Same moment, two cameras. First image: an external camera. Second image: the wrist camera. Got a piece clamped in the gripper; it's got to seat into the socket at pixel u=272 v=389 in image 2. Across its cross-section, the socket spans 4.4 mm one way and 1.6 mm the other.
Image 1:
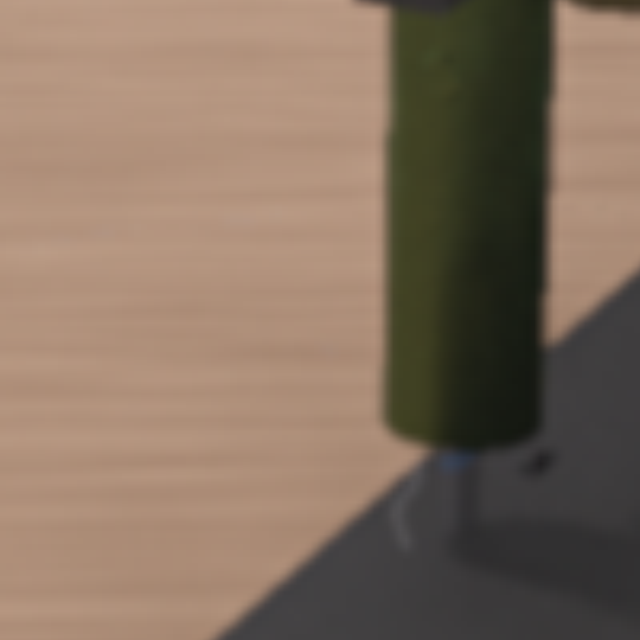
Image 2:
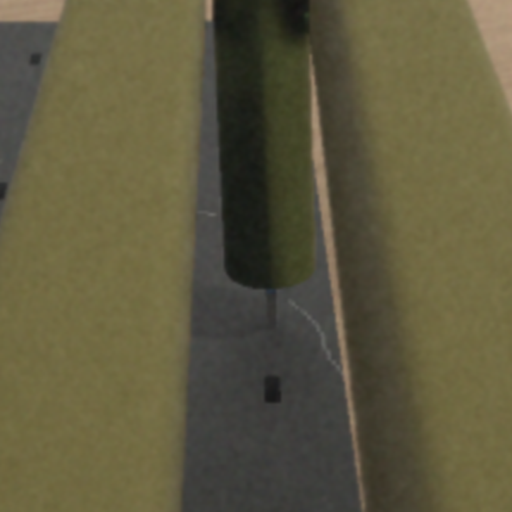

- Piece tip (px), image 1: x=460, y=525
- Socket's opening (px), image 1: x=539, y=463
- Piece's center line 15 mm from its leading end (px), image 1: x=466, y=279
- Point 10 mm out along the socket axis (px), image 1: x=538, y=303
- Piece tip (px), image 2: x=272, y=318
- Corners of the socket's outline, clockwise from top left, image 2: x=263, y=376, x=279, y=375, x=281, y=403, x=264, y=403
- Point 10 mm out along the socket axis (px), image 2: x=273, y=298
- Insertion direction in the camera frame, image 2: [0.00, 0.94, 0.33]
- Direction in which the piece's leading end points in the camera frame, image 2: [0.04, 0.94, 0.32]
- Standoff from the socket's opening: 0 mm
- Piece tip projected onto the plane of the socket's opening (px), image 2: x=272, y=320
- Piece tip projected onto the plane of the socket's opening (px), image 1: x=460, y=528
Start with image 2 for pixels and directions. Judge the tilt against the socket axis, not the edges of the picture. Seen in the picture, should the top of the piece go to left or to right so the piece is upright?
right
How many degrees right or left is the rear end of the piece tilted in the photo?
2° left.
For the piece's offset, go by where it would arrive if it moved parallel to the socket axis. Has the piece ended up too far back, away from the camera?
Yes
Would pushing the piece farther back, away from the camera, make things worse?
Yes
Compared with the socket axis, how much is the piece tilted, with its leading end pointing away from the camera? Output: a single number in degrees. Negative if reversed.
0
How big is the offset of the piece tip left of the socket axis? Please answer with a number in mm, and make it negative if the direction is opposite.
0
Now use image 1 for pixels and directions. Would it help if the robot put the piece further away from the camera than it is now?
Yes
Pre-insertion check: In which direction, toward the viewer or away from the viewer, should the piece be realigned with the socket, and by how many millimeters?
Away from the viewer, 11 mm
